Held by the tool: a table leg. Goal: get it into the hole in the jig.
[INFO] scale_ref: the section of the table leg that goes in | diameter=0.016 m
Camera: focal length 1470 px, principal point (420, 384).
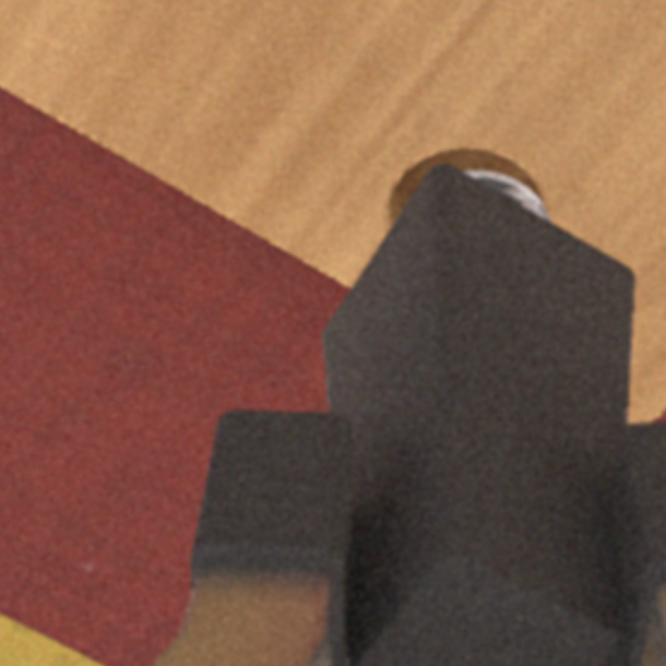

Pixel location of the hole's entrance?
(465, 219)

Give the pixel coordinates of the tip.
(476, 239)

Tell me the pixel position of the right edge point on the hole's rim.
(544, 219)

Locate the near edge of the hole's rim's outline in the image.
(466, 151)

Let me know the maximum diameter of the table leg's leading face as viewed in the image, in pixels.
146

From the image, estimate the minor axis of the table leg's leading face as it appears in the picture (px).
131

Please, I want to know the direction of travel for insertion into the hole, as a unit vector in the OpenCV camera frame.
[0.03, -0.64, 0.76]

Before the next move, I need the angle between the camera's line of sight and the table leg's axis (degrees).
26

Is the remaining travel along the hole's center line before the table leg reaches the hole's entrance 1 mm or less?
No

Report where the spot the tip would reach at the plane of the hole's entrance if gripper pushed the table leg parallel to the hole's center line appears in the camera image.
(475, 171)

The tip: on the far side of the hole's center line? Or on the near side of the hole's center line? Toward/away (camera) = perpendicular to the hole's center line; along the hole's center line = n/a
Near side

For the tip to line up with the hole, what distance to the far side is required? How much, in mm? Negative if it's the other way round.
6.0

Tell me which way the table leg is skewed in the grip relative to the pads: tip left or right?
Right

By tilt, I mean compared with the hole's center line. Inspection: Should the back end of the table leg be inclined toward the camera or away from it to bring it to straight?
The back end should be inclined 8° away from the camera.

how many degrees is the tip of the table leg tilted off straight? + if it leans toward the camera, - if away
-8°
